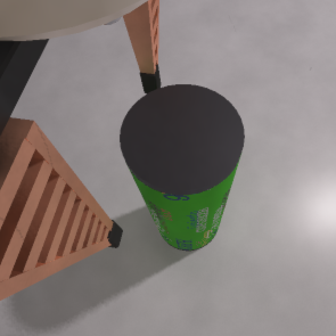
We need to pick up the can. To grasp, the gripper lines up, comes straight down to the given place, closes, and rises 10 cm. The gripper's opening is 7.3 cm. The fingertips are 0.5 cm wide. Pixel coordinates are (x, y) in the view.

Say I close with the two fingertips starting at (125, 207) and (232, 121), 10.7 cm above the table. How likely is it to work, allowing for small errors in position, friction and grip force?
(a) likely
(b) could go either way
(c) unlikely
a
